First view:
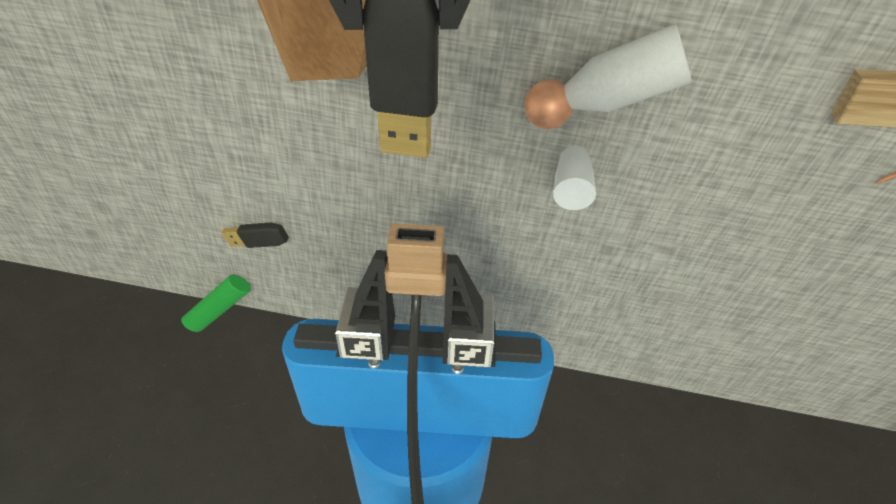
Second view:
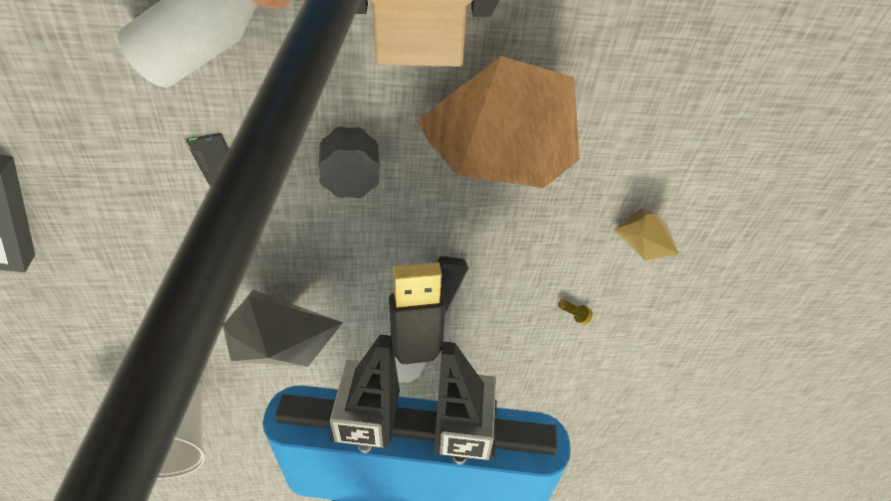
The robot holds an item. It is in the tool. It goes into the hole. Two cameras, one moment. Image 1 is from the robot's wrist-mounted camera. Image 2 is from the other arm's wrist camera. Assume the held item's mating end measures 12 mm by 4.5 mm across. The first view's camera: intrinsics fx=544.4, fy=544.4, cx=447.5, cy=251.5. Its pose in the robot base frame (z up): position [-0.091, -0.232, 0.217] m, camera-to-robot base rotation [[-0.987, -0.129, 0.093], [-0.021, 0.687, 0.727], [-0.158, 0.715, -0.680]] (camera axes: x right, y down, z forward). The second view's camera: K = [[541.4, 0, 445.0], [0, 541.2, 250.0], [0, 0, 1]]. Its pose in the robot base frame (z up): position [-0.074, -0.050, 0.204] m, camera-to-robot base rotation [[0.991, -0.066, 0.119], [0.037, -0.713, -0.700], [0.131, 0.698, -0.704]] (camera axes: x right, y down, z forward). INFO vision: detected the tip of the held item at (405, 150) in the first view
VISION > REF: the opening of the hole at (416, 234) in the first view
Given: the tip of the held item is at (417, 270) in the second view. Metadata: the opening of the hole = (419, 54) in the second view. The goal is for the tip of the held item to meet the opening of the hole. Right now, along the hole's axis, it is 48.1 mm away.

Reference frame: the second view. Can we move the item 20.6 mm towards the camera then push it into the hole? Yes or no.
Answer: No. That move goes the wrong way. Twist the item 7.3° counterclockwise, as seen from its rear end. Move the item 20.6 mm away from the camera. Then slide it straight in.
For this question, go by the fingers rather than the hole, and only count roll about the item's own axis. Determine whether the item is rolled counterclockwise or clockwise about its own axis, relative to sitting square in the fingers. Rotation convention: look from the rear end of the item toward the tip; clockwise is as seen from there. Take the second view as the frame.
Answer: Clockwise
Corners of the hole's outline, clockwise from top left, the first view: (398, 229), (434, 231), (433, 240), (396, 238)
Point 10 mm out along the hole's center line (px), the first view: (415, 212)
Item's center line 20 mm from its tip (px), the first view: (403, 75)
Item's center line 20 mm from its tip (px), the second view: (417, 317)
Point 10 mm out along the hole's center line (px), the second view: (419, 95)
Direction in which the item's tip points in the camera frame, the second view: [0.04, -0.69, -0.72]
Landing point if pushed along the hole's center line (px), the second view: (418, 104)
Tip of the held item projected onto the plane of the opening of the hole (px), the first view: (410, 280)
